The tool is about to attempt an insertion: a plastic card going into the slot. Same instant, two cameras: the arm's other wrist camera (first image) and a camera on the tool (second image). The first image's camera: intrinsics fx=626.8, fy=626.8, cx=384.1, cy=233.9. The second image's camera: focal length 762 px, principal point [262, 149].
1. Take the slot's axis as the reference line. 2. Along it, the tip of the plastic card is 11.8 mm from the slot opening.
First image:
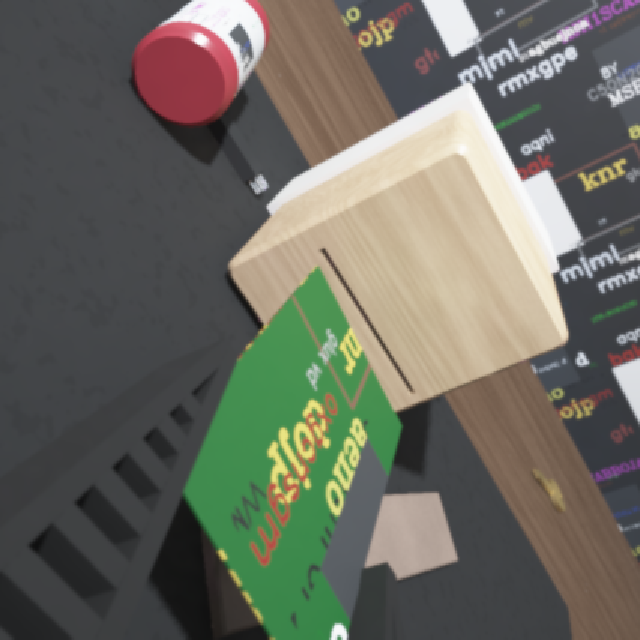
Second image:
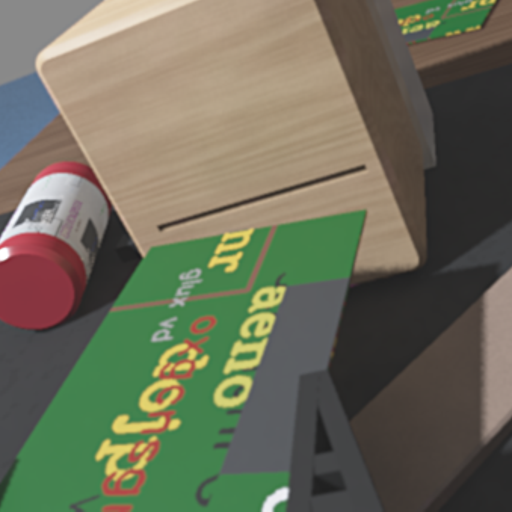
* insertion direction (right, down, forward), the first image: [0.13, -0.36, 0.93]
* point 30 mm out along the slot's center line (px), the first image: [350, 380]
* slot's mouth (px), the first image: [368, 324]
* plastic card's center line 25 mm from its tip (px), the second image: [220, 301]
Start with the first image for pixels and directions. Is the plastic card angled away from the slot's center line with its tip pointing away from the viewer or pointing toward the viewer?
away
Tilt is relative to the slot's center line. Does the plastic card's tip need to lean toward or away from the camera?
It needs to lean toward the camera.
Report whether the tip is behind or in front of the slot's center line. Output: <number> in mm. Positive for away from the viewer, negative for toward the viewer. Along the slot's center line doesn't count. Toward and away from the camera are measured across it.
1.3
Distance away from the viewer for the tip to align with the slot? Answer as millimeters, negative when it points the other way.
-1.3
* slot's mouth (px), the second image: [257, 200]
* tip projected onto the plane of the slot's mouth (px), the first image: [366, 327]
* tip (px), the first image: [360, 347]
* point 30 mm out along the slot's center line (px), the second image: [231, 274]
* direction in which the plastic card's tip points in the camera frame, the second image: [0.25, -0.48, 0.84]
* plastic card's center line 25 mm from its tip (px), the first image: [338, 392]
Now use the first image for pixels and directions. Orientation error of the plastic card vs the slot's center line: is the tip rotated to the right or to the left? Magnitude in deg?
right, 4°
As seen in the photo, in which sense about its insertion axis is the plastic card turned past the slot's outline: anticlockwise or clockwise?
clockwise
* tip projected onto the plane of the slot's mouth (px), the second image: [261, 203]
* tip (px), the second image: [253, 230]
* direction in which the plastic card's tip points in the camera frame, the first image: [0.18, -0.28, 0.94]
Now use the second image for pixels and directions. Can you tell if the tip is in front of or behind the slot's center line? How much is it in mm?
behind, 0.4 mm
